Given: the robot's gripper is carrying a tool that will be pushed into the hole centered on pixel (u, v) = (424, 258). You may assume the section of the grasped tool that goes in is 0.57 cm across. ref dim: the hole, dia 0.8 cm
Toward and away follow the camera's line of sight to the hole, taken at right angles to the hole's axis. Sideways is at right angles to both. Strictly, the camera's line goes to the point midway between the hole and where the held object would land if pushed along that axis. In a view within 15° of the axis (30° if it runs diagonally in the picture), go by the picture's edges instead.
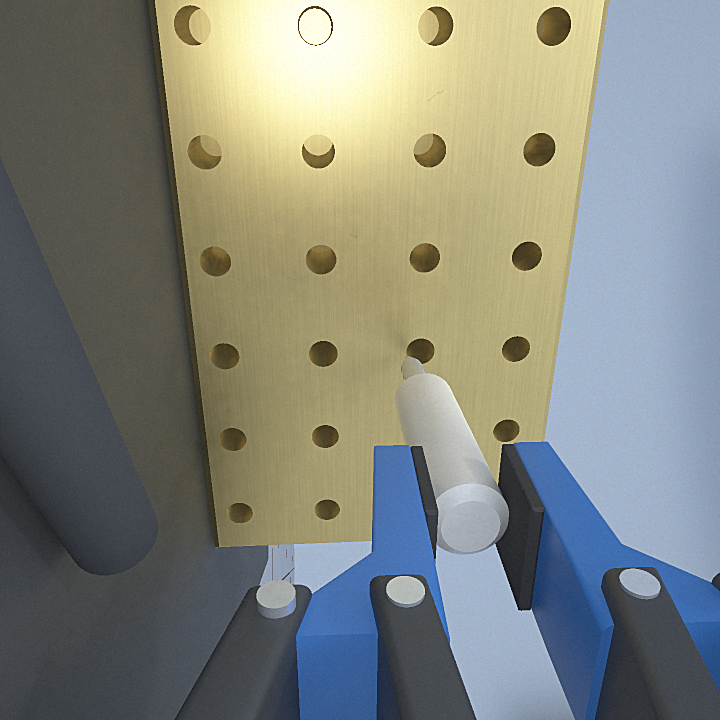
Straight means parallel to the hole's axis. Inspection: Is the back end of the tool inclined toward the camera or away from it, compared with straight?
The back end is inclined 6° toward the camera.
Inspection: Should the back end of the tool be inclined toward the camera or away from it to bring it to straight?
The back end should be inclined 6° away from the camera.
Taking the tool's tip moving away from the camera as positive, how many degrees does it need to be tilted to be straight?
-6°
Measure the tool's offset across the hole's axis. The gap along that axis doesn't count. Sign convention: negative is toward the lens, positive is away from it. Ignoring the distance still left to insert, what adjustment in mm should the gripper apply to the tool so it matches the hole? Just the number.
-24.6
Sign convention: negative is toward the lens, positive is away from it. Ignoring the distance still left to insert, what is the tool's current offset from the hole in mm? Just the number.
24.6
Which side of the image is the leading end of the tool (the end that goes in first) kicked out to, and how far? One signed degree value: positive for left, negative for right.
2°
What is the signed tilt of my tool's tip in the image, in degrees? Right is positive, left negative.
-2°
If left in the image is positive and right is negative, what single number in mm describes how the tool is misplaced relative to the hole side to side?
+13.5 mm
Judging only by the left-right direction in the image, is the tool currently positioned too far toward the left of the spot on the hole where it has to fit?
Yes
